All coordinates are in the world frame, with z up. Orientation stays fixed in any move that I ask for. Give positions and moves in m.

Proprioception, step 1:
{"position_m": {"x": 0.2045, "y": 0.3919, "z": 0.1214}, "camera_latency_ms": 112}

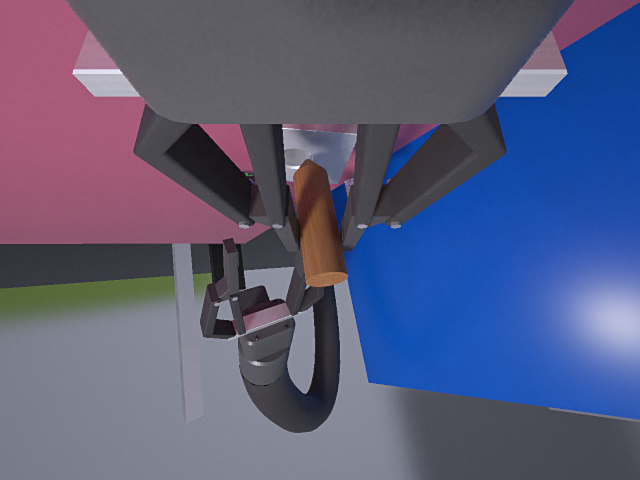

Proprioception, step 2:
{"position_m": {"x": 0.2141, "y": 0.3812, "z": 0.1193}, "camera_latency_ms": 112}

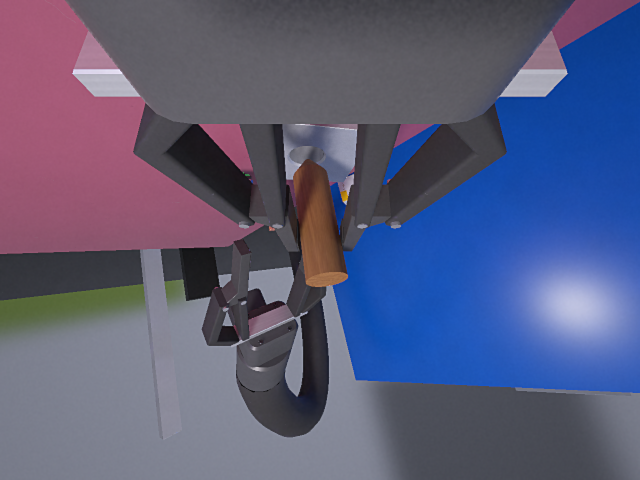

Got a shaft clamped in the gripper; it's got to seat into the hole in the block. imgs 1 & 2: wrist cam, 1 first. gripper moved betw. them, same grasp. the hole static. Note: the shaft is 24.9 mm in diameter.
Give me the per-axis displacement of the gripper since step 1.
{"x": 0.0096, "y": -0.0107, "z": -0.0021}
